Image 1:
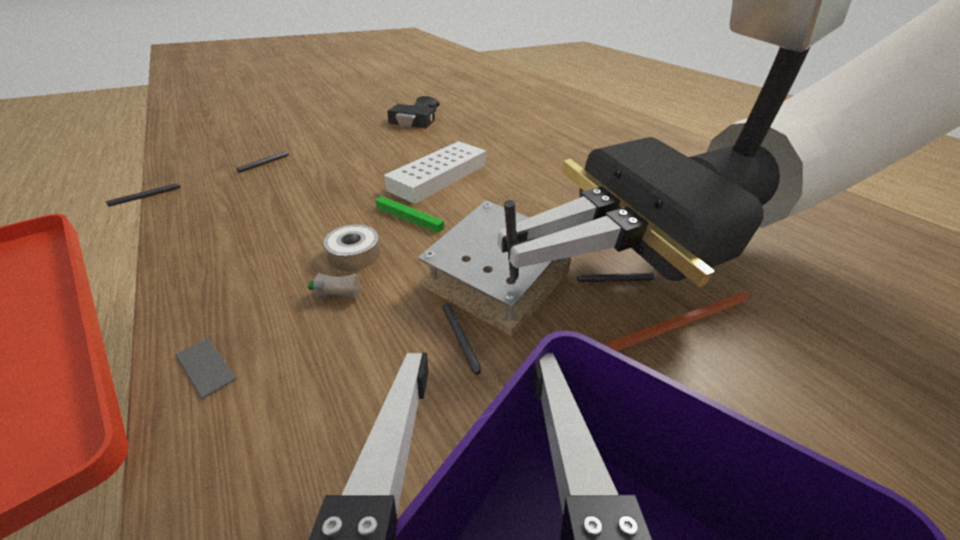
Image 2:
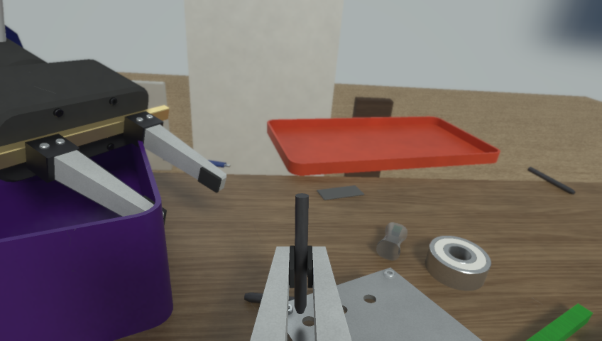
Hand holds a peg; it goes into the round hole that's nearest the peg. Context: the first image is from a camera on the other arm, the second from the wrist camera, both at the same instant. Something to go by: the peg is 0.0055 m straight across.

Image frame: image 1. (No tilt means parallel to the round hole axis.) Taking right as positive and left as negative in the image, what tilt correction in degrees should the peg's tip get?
-3°
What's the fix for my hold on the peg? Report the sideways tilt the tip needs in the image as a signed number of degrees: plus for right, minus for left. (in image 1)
-3°
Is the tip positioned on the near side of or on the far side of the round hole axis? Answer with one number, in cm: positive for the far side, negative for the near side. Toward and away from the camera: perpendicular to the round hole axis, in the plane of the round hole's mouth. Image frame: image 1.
-0.3
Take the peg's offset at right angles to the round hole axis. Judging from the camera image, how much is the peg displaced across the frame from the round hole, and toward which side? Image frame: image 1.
2 mm toward the right
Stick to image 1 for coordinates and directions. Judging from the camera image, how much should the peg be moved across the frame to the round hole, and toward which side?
2 mm toward the left
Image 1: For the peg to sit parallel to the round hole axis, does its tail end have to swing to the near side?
no
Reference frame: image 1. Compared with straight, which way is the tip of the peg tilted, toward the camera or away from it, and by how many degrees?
Away from the camera, 2°
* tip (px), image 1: [514, 278]
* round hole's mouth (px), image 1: [510, 280]
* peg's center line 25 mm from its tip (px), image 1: [512, 247]
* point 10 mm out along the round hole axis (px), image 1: [511, 268]
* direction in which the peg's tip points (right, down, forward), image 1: [0.11, 0.68, 0.73]
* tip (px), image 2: [300, 311]
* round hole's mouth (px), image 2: [309, 321]
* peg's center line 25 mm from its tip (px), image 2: [301, 261]
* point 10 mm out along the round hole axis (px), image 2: [309, 303]
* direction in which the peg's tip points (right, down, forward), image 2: [-0.01, 0.96, 0.27]
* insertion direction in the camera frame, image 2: [-0.02, 0.94, 0.34]
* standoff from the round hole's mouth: 0.5 cm
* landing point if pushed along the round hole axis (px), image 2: [300, 321]
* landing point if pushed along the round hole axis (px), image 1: [514, 285]
